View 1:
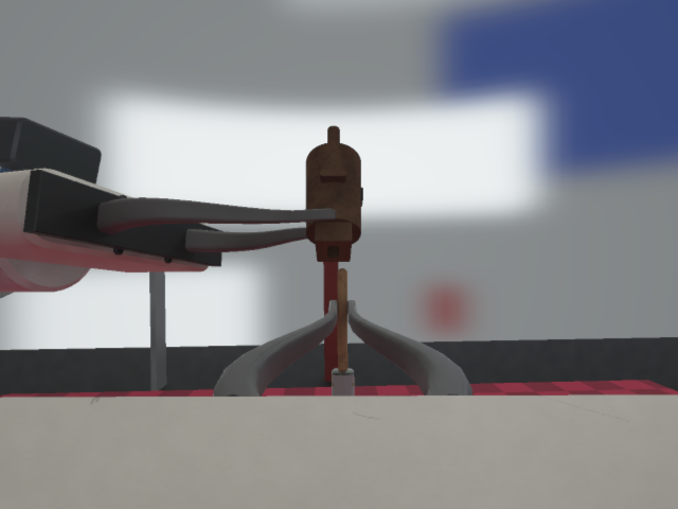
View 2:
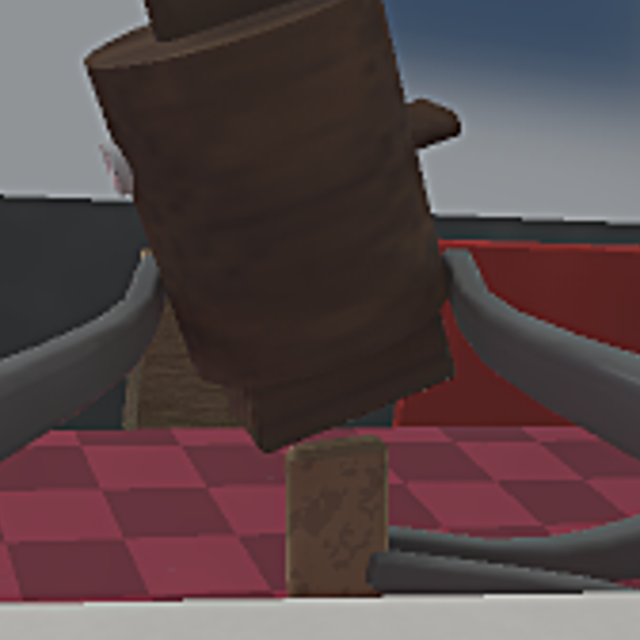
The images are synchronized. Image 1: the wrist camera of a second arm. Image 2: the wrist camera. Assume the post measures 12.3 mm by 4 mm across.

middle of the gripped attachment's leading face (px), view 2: (341, 392)
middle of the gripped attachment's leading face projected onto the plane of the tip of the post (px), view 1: (333, 269)
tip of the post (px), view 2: (336, 442)
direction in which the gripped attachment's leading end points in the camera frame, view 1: [0.01, 0.92, -0.38]
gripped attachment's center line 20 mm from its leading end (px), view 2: (293, 229)
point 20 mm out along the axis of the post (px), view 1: (342, 223)
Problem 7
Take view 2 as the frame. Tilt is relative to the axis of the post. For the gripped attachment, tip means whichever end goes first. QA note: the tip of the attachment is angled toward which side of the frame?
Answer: Right
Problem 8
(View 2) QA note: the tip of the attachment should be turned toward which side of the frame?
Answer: Left
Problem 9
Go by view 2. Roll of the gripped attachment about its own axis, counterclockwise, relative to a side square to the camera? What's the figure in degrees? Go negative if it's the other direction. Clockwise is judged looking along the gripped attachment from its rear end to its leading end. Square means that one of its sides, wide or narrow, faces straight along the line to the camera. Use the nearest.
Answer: 12.6
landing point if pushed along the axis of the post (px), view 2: (341, 455)
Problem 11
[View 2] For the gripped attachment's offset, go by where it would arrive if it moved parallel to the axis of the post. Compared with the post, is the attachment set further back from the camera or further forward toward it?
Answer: Further forward
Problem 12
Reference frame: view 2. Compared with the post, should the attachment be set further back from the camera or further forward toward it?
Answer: Further back
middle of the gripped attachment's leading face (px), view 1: (333, 252)
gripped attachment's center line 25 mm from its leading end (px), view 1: (333, 201)
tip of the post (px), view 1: (342, 269)
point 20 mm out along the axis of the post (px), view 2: (334, 275)
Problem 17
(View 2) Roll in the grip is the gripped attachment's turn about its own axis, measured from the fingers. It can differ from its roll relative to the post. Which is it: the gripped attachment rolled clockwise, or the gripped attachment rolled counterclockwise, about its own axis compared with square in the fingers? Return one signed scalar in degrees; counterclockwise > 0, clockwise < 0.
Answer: 18.0
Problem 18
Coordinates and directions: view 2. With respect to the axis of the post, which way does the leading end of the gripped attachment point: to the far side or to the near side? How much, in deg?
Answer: 4.9 deg to the far side
